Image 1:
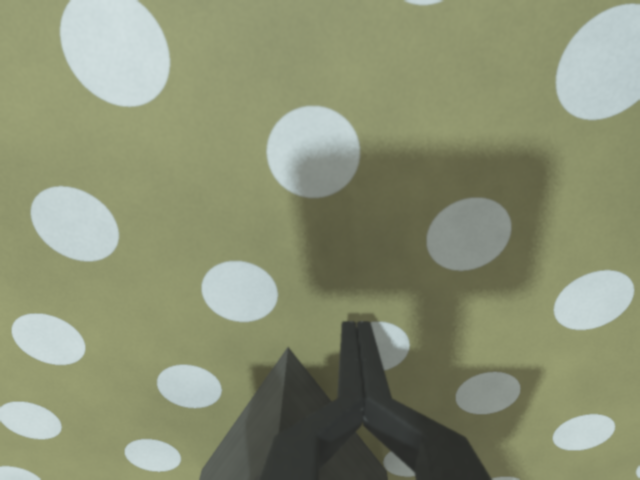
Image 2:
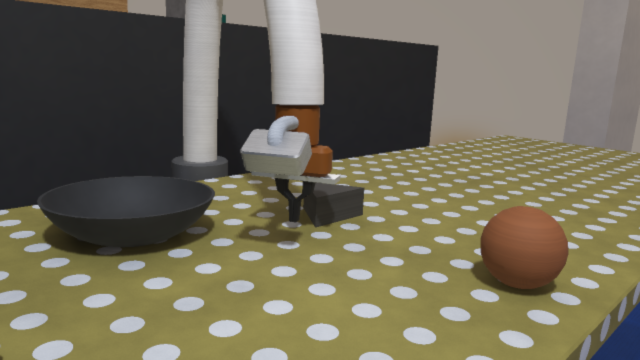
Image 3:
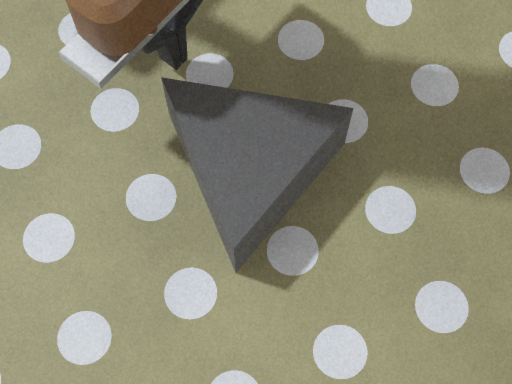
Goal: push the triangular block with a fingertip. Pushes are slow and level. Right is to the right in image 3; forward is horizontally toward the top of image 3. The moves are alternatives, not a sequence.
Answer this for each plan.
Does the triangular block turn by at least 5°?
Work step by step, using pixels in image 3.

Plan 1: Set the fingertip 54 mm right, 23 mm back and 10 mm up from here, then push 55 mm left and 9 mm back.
Center of mass: (249, 159)
Path: (293, 91) to (166, 110)
Looking along the push, its line passes 28 mm right of the center of mass.
Pushing on the right turns it counterclockwise.
Answer: Yes.

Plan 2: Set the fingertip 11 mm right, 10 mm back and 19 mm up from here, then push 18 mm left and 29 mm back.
Center of mass: (249, 159)
Path: (194, 54) to (149, 113)
Looking along the push, its line passes 44 mm right of the center of mass.
Pushing on the right turns it counterclockwise.
Answer: Yes.

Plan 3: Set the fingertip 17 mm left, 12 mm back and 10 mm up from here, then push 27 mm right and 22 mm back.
Center of mass: (249, 159)
Path: (132, 69) to (192, 114)
Looking along the push, its line passes 1 mm left of the center of mass.
That leaves almost no lever to turn it.
Answer: No.
